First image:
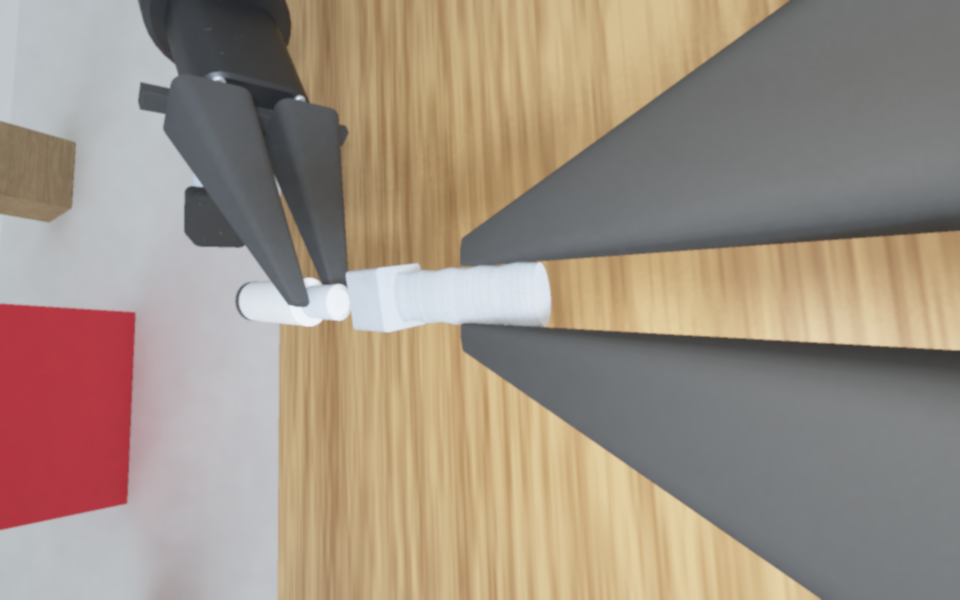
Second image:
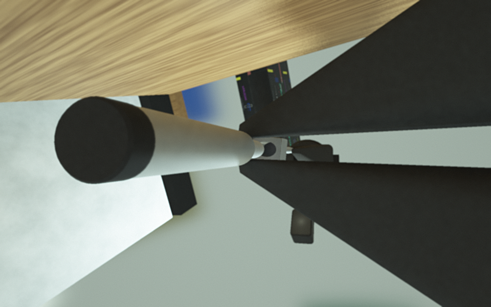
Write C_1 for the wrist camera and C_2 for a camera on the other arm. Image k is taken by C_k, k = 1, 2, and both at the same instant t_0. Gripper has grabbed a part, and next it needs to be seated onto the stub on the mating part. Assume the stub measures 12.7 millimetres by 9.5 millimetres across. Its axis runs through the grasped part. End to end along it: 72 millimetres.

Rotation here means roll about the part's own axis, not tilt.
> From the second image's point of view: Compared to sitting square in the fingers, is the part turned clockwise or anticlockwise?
clockwise
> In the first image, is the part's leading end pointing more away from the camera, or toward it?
away
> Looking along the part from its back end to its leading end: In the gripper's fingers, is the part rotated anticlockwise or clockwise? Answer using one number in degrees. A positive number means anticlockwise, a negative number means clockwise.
8
